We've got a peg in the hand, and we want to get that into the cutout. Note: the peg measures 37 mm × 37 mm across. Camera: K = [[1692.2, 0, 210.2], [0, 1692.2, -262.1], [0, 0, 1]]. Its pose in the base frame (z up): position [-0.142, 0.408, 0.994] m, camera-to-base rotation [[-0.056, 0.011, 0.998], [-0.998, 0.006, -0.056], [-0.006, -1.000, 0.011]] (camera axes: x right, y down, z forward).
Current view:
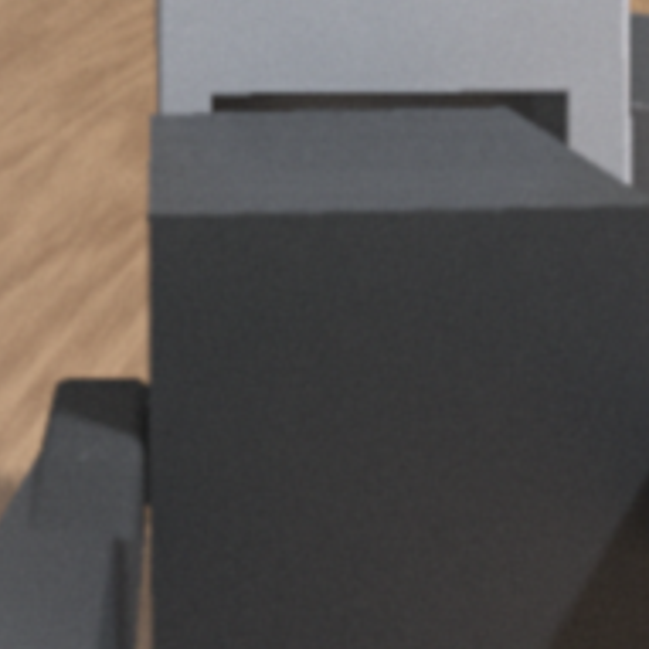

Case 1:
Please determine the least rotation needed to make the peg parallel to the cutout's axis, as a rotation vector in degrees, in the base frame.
[0, -4, -1]

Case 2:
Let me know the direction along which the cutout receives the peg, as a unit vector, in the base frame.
[1.00, -0.05, 0.00]

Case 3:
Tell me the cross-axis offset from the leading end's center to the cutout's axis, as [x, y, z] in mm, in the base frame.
[-0.3, -7.0, -0.2]

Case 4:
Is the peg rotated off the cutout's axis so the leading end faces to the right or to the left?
left

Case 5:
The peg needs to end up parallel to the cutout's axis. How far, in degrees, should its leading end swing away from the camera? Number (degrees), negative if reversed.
-4

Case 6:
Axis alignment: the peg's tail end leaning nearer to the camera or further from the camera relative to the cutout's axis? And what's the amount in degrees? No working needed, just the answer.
nearer, 4°

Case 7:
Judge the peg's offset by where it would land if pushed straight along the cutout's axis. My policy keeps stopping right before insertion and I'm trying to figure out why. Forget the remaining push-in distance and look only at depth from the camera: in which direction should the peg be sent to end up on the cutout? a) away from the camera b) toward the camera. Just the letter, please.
a

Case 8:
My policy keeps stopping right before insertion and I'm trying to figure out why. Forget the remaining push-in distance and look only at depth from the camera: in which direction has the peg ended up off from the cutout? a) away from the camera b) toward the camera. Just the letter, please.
b

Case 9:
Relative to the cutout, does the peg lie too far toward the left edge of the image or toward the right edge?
It lies too far toward the left edge.

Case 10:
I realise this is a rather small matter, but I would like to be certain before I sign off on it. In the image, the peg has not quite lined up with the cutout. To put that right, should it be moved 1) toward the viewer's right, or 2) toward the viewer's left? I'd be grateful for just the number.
1

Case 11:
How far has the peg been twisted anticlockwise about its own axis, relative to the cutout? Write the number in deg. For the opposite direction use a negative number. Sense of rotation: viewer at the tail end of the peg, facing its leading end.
0

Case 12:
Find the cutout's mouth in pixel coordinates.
(391, 271)

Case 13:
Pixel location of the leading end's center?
(332, 293)

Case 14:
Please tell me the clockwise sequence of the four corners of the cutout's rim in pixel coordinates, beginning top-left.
(211, 92), (569, 90), (572, 449), (213, 453)

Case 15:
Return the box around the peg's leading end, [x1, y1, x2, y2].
[150, 107, 516, 484]

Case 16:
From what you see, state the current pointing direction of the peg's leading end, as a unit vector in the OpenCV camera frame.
[-0.03, 0.09, 1.00]

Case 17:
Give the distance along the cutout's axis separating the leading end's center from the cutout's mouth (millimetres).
8.1 mm

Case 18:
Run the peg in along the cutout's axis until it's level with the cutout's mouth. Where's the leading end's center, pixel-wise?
(326, 269)

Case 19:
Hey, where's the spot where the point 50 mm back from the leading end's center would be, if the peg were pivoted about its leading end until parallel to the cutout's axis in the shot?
(387, 510)

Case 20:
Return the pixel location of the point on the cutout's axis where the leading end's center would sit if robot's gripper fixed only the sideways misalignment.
(400, 295)
